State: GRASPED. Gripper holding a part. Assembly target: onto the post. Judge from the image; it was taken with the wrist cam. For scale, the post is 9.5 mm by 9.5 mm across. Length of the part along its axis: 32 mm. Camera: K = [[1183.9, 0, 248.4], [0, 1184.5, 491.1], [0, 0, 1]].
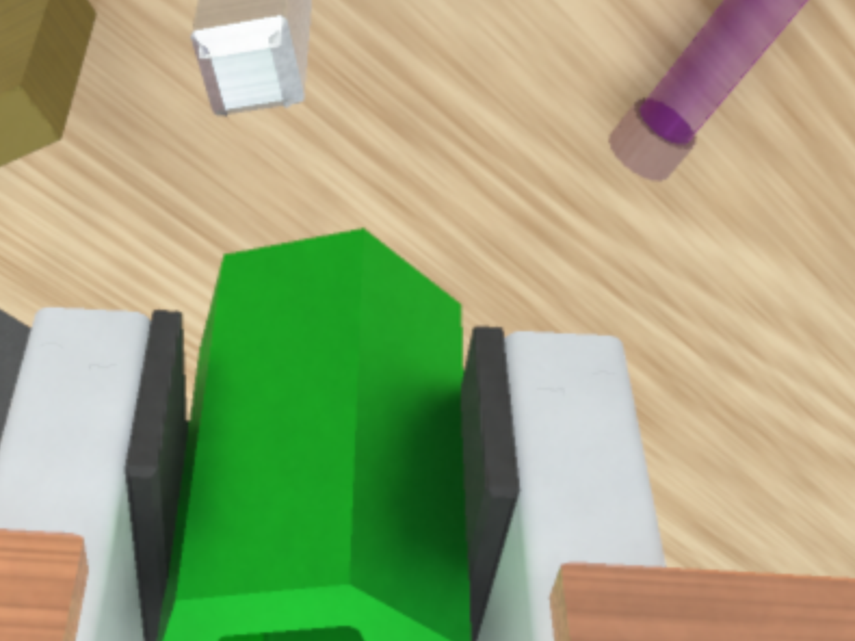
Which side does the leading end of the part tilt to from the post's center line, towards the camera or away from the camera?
Towards

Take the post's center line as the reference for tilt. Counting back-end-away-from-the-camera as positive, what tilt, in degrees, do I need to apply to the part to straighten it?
-3 degrees

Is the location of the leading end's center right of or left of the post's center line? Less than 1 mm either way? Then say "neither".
Right

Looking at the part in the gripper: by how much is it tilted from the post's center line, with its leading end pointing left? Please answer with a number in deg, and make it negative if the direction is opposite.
0

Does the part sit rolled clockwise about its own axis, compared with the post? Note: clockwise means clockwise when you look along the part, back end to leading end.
No

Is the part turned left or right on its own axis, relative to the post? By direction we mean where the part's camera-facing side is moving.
Left

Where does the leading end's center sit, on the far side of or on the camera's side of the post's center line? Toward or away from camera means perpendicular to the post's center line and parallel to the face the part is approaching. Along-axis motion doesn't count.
Far side

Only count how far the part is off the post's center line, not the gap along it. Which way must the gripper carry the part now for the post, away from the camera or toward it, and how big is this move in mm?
Toward the camera, 4.4 mm.

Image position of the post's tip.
(247, 79)

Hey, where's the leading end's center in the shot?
(326, 324)

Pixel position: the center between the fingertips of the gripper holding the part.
(319, 420)

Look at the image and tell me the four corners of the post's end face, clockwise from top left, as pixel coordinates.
(198, 49), (278, 35), (294, 107), (218, 119)

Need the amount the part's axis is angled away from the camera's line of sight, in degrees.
47°

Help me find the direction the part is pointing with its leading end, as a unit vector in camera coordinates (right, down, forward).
[0.08, -0.82, 0.57]

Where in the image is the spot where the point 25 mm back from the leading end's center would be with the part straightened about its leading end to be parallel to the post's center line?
(314, 567)

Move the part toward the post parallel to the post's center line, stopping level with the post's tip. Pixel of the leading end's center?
(336, 126)
